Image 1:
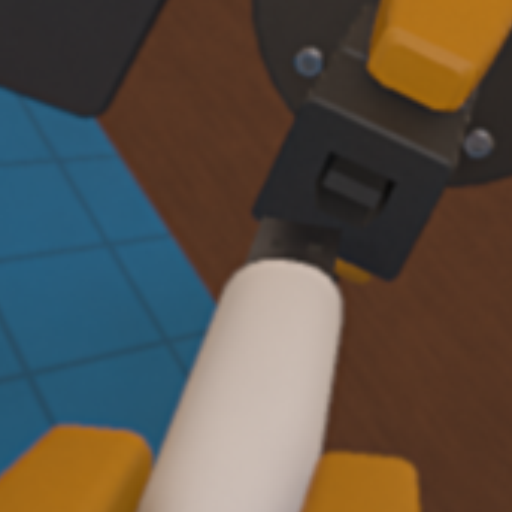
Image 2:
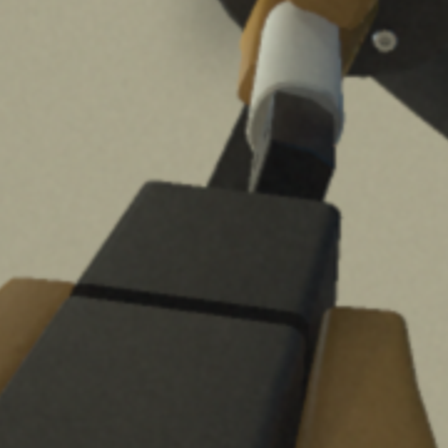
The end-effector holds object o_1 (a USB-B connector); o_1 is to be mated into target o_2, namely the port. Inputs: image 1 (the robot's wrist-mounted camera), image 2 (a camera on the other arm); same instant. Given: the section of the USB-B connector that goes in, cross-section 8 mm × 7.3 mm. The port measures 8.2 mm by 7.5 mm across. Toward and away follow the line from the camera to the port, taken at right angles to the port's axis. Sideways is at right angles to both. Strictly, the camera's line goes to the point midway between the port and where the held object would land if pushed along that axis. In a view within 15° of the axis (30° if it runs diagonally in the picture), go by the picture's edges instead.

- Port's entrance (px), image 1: (350,193)
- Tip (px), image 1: (296,255)
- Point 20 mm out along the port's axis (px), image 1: (299,304)
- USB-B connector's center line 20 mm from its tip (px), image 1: (268,361)
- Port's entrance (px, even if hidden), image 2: (240,276)
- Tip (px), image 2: (293,183)
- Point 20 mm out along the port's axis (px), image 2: (293,151)
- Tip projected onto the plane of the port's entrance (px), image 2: (262,258)
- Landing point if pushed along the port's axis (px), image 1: (325,198)

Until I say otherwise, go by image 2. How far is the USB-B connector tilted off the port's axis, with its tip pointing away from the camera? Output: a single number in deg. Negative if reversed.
-9

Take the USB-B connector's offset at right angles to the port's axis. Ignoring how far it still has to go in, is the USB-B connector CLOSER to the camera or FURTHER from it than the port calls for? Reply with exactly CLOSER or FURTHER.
CLOSER

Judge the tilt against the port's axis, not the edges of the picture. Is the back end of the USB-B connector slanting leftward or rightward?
It slants leftward.

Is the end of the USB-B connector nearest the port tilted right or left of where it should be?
right

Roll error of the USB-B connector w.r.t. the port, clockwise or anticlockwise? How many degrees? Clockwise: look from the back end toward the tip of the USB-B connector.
14° anticlockwise

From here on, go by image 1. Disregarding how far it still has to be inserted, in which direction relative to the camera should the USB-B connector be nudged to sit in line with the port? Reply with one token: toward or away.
toward

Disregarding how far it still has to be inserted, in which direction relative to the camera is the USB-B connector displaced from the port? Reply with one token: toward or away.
away
